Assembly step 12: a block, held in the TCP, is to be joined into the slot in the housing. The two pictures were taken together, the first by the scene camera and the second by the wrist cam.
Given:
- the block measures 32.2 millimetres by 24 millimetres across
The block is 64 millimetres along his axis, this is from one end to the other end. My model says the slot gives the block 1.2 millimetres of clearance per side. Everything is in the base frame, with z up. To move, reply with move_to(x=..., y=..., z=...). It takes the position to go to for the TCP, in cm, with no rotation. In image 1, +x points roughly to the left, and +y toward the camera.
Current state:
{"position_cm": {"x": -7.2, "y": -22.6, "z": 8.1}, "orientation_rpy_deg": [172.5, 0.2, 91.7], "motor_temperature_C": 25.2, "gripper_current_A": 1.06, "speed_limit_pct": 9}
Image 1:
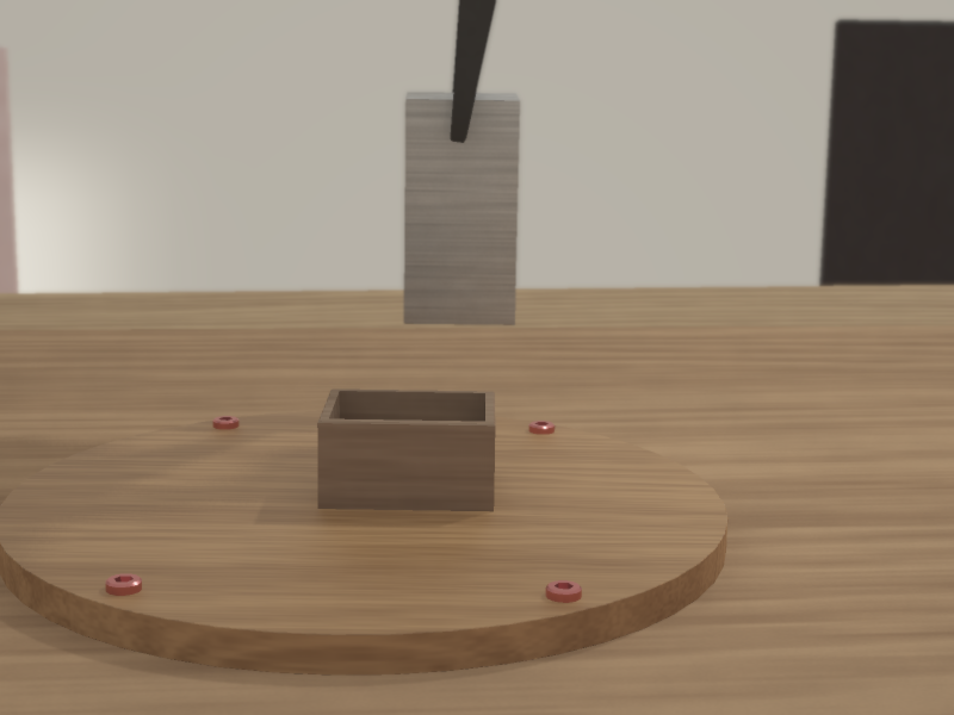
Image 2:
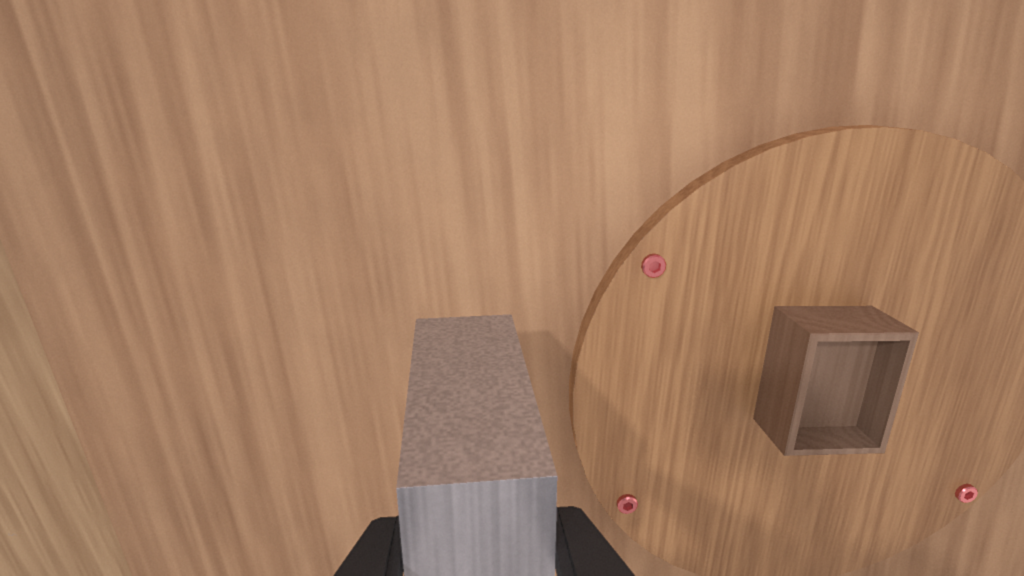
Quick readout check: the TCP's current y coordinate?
-22.6

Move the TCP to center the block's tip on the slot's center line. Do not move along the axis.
move_to(x=-6.3, y=-11.8, z=8.1)

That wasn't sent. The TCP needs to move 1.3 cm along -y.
move_to(x=-7.2, y=-23.9, z=8.1)
